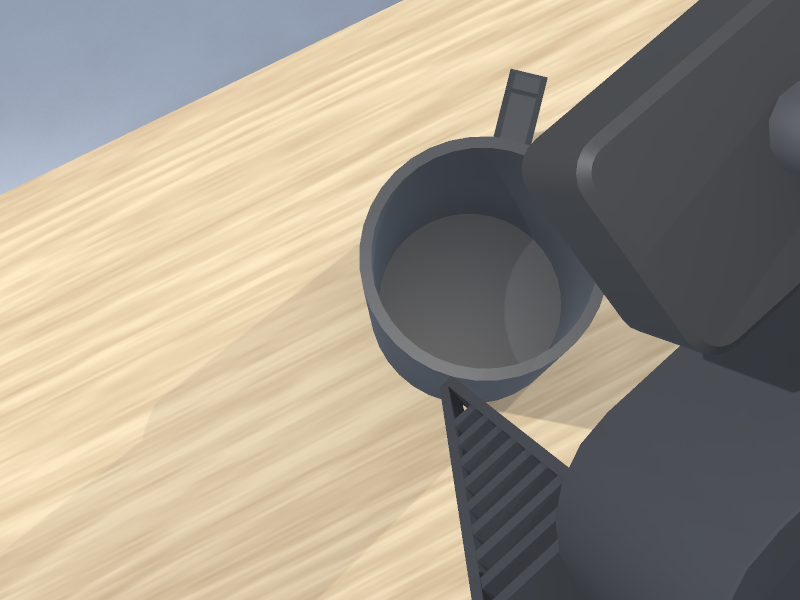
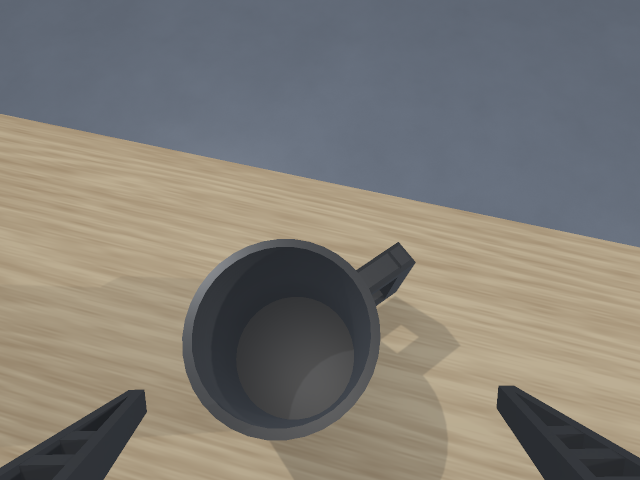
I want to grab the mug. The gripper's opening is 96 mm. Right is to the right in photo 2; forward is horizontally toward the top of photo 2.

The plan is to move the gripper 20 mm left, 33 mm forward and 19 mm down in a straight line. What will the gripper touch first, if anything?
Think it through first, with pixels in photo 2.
Path of the gripper's tip: (321, 398) to (266, 298)
Height above the table: 110 mm to 90 mm
Nothing is in the way.
Answer: Nothing
